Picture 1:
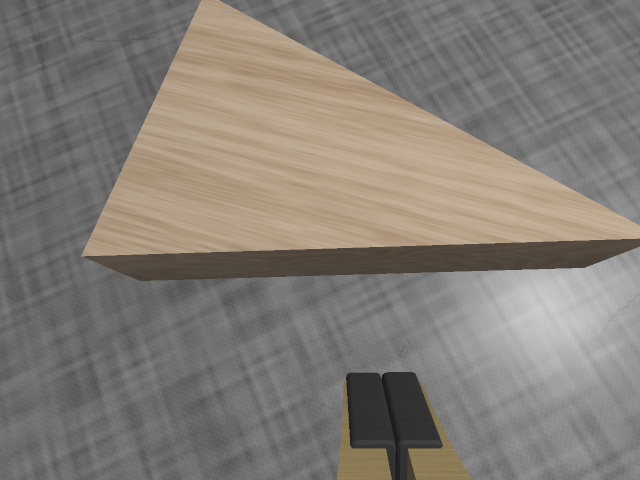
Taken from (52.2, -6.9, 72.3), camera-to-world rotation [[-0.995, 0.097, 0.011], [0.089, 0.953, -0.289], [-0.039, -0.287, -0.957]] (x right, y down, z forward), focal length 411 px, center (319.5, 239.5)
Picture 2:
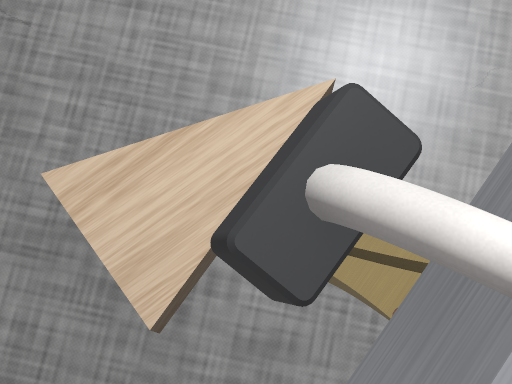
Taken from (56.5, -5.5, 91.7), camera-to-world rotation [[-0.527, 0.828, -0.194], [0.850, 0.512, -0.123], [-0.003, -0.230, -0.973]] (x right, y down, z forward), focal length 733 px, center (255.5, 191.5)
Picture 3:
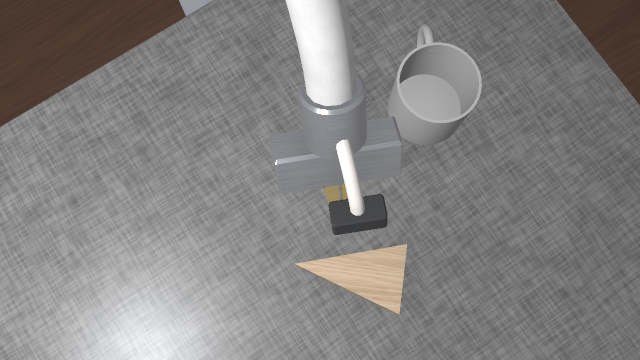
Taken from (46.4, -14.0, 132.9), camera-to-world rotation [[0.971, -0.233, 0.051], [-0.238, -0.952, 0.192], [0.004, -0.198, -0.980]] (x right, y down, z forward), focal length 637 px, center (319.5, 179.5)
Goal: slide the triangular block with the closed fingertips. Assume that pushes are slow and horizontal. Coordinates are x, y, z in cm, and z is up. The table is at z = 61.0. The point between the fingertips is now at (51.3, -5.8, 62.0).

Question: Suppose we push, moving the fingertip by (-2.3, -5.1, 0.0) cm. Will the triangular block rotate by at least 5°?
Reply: Yes.

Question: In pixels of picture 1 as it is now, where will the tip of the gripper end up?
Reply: (439, 195)

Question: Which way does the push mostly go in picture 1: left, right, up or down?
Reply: up

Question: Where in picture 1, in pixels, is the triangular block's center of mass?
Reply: (307, 175)
